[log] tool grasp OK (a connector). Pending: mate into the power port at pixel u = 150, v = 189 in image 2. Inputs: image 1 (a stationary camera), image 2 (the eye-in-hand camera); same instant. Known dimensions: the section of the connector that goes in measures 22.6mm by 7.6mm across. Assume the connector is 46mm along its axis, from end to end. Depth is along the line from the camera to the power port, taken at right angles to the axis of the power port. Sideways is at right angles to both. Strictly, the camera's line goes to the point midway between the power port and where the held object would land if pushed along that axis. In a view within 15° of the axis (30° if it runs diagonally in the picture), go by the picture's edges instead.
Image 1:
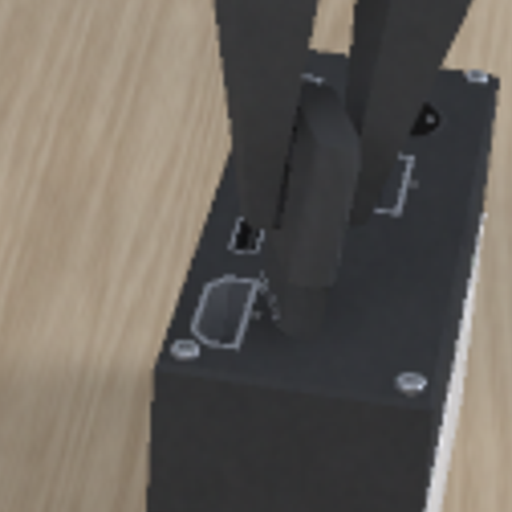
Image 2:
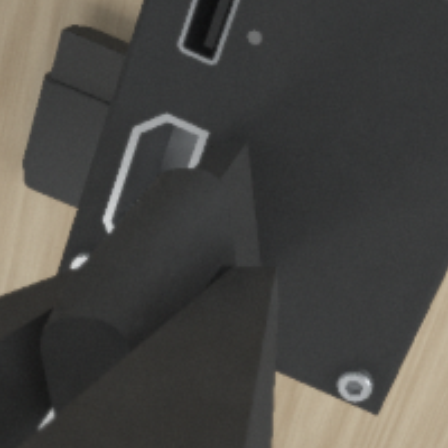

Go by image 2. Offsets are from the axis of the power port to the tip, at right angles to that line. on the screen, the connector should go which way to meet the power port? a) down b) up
b
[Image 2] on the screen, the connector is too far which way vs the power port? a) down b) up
a
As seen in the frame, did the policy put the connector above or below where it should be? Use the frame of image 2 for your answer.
Below
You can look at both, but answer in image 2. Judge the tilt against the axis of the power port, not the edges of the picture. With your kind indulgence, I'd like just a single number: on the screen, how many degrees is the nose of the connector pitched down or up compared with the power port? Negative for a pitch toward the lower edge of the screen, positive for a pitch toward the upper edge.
+5°
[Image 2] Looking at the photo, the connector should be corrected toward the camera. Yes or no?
No
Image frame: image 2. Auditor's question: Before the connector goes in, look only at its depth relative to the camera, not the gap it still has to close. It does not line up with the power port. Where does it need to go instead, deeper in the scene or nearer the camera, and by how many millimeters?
Deeper in the scene, 7.6 mm
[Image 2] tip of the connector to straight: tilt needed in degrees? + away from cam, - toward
-2°
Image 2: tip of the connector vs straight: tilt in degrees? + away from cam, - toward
+2°
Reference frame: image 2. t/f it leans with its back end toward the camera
true
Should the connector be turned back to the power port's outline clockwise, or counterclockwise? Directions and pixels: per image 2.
clockwise
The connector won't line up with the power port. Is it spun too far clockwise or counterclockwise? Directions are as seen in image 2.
It's spun 24° too far counterclockwise.
